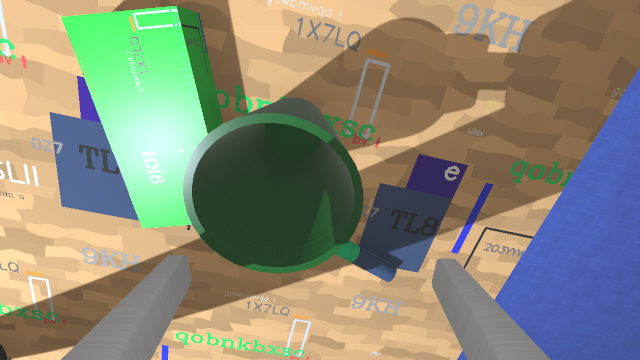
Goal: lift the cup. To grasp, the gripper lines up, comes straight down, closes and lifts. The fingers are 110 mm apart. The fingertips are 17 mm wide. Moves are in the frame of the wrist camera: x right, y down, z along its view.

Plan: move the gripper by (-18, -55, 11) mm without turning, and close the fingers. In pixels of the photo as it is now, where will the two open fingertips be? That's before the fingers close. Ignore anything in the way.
(163, 147) and (388, 152)

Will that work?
Yes.

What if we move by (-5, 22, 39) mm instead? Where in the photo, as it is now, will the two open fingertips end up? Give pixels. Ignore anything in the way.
(211, 286) and (400, 288)

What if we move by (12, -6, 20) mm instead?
(229, 245) and (441, 248)
